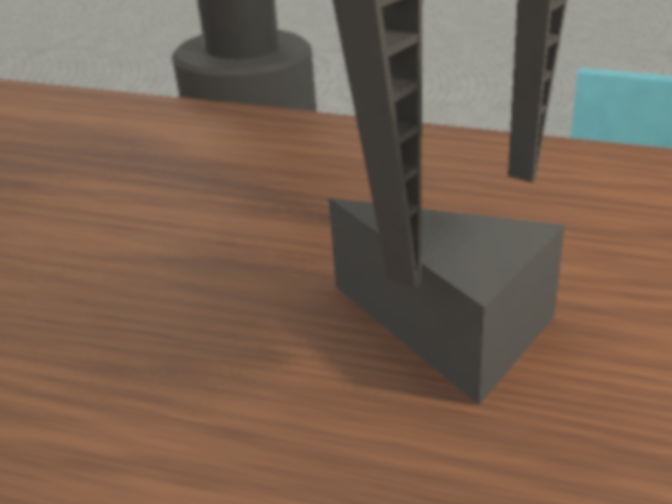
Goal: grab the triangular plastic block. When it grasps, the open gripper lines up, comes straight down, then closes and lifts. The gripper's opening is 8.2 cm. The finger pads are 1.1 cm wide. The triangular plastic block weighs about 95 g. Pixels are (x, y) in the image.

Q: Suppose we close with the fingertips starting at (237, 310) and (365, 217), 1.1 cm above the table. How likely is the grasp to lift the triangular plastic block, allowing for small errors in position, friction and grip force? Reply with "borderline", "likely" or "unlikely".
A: unlikely
